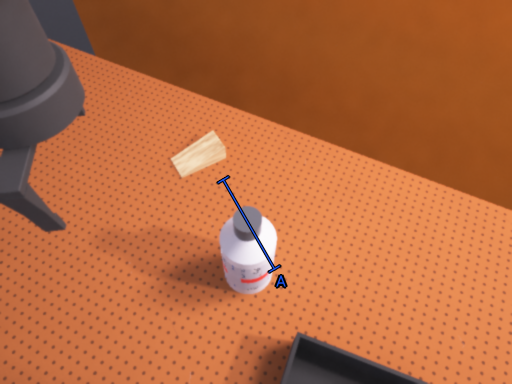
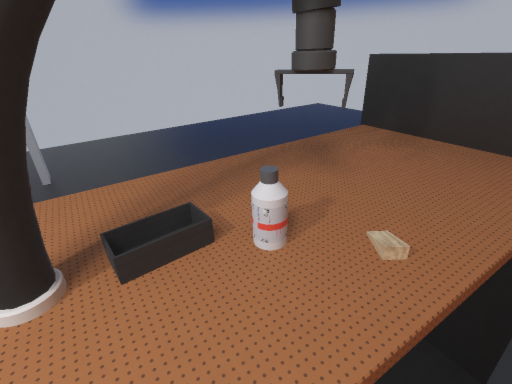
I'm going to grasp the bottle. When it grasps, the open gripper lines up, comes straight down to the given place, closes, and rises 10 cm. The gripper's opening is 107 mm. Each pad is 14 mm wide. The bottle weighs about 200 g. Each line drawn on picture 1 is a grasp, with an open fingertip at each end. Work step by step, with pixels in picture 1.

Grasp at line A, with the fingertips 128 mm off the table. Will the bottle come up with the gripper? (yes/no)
Open fingertips: (223, 179) and (274, 268)
Way in: clear.
The fingers overlap it by 5 mm from their tips.
Width at the pads: 27 mm
Once gripped, the pads press on it head-on.
Weight: about 200 g
Center of mass: (248, 252), 1 mm horizontally from the middle of where it's gripped
The pads can hold that.
Answer: yes
